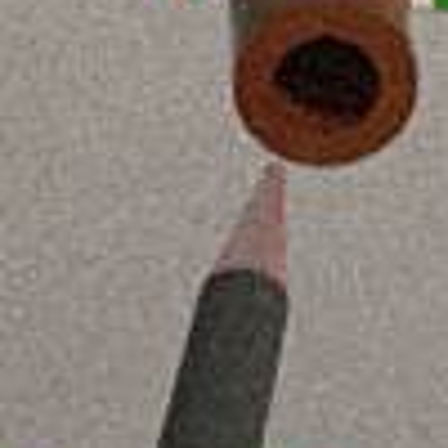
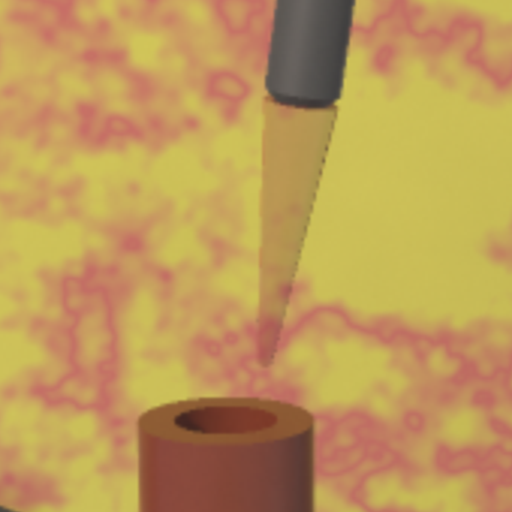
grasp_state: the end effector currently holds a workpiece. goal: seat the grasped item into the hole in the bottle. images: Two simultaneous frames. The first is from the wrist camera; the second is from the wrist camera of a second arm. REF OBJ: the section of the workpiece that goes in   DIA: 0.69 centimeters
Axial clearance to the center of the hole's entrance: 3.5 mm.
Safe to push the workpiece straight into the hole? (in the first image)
Not yet. Tilt the workpiece's tail end 7° right and 6° away from the camera, pivoting on its tip. Shift the workpiece 4.9 mm right and 5.5 mm towards the camera. Then push it straight in.
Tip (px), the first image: (276, 167)
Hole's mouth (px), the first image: (325, 85)
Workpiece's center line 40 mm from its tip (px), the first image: (220, 401)
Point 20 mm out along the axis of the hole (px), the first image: (339, 205)
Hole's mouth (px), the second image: (225, 419)
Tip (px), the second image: (264, 364)
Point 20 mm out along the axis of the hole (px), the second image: (222, 200)
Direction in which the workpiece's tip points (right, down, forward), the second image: [-0.13, 0.97, 0.21]
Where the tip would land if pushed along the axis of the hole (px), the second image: (264, 400)
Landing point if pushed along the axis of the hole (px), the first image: (274, 147)
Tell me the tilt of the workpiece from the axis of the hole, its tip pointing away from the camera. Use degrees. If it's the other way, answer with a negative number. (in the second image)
4
